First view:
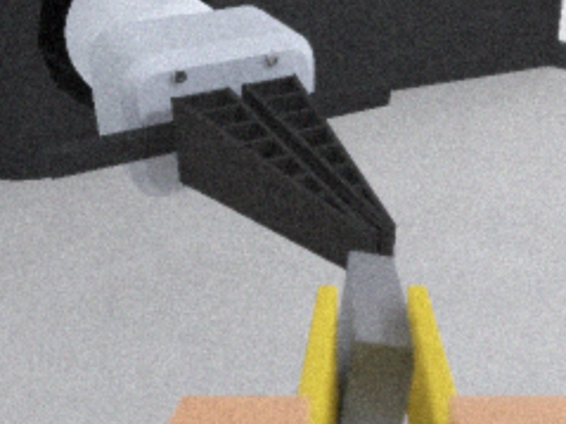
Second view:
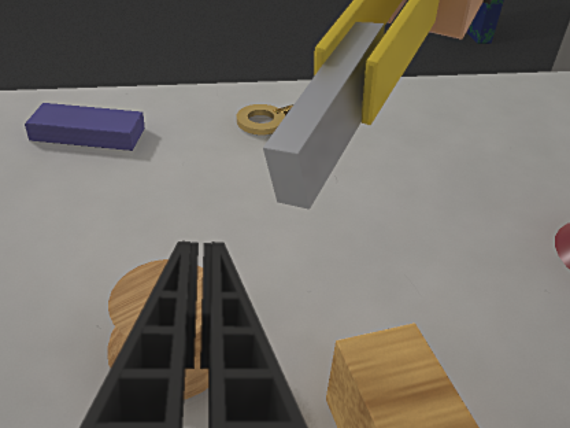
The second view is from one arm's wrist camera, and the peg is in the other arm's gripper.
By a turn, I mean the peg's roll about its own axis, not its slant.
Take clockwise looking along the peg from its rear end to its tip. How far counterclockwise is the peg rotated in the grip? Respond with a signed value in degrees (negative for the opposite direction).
-10

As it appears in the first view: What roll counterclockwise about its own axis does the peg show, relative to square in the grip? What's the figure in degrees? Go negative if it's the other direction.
-10

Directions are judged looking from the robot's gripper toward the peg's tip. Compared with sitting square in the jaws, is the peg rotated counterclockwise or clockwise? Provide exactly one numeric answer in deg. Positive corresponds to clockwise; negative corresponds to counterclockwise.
10

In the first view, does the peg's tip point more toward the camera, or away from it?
away
